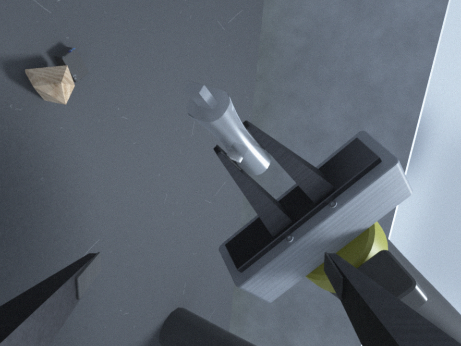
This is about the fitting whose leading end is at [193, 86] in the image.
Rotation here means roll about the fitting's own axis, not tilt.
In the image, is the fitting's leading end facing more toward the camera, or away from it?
Toward
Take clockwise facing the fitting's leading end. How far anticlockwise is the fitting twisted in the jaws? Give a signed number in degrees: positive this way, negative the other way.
26
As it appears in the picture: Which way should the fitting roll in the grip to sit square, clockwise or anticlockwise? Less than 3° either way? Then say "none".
Clockwise
